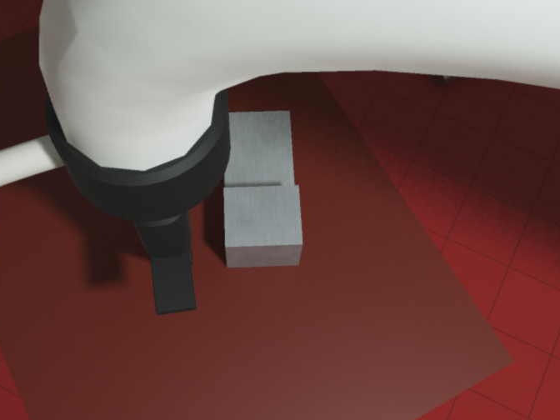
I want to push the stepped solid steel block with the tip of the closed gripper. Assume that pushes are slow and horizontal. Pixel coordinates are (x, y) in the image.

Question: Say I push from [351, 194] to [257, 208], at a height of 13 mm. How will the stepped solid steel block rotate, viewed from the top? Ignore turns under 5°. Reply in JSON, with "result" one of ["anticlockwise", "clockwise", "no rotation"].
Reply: {"result": "no rotation"}
